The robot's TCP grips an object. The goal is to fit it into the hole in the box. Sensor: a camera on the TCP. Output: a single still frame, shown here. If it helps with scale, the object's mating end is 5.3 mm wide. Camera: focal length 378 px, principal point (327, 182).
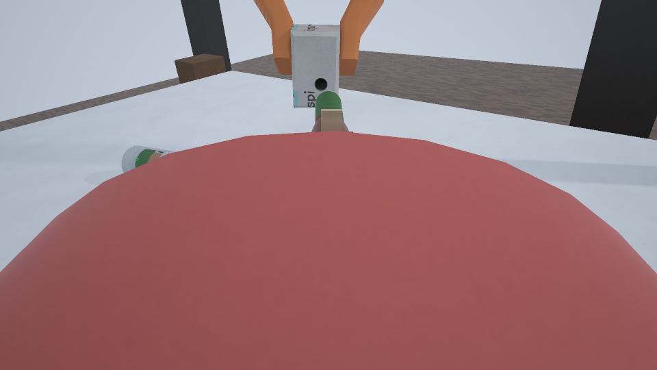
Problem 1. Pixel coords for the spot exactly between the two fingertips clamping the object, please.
(334, 178)
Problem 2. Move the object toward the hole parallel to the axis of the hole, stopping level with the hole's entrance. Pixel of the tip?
(328, 85)
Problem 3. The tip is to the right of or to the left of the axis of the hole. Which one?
right
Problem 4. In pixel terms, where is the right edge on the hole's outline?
(326, 84)
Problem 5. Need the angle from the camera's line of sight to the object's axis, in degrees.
20°
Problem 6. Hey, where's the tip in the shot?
(327, 95)
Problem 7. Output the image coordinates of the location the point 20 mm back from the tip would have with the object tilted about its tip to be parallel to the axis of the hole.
(327, 114)
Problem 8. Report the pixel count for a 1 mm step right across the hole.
2.2
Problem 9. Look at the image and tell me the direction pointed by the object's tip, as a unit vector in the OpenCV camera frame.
[-0.02, -0.54, 0.84]
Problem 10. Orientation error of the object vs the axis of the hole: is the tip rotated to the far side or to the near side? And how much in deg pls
far side, 1°
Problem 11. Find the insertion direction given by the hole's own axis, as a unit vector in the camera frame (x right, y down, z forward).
[0.02, -0.56, 0.83]
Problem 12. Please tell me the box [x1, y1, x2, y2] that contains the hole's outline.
[315, 78, 326, 90]
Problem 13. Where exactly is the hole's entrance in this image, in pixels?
(320, 84)
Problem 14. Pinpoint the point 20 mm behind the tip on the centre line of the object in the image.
(328, 112)
